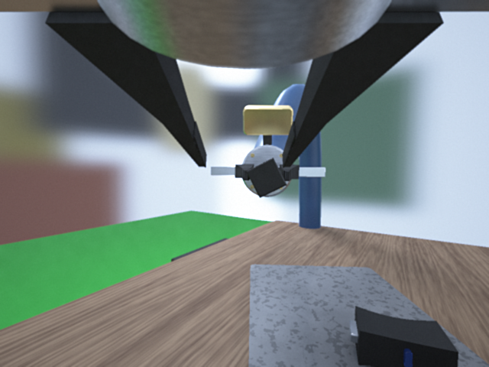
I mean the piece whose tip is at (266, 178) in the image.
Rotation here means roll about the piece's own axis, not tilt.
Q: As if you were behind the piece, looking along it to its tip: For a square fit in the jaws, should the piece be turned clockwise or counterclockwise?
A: counterclockwise
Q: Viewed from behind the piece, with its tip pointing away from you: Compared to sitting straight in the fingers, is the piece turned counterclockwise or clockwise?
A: clockwise
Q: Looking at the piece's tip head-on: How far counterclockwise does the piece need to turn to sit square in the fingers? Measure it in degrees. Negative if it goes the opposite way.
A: -28
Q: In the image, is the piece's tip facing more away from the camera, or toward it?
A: toward
